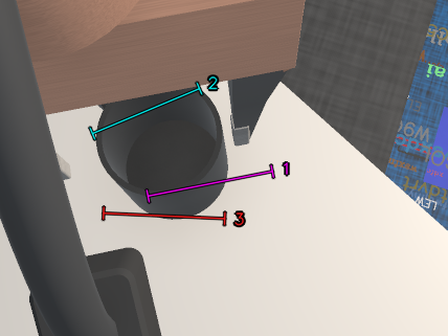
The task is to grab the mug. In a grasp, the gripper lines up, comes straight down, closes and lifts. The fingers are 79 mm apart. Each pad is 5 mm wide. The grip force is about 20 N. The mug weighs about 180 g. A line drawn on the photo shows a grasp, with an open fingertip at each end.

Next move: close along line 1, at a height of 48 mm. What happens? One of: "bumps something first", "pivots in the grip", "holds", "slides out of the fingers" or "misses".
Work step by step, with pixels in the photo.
Open fingertips: (147, 196) and (272, 171)
Way in: a finger hits the mug at (128, 182).
Answer: bumps something first
